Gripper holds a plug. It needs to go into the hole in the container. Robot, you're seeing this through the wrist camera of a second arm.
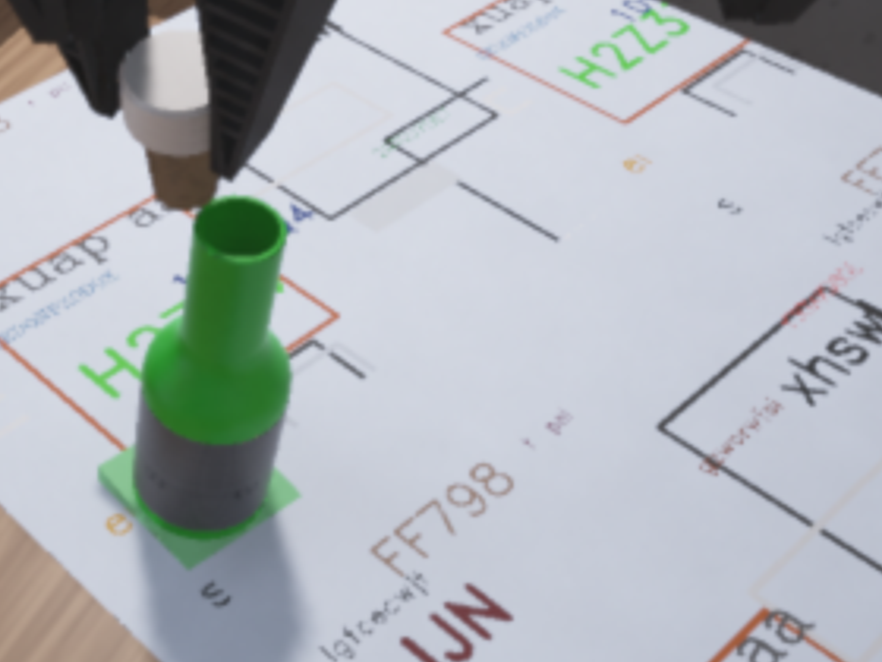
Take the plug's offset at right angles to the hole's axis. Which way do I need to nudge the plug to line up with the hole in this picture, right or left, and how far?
Right, 11.8 mm

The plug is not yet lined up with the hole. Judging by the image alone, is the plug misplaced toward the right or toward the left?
Toward the left

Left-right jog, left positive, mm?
-11.8 mm

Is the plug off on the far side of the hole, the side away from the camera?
Yes

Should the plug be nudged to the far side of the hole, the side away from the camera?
No

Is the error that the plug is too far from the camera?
Yes

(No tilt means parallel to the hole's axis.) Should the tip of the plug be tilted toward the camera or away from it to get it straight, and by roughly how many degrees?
Toward the camera, 6°

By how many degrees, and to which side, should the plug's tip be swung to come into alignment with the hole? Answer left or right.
6 degrees, left

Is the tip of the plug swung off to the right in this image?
Yes.

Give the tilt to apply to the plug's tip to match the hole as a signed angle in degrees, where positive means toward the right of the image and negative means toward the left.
-6°
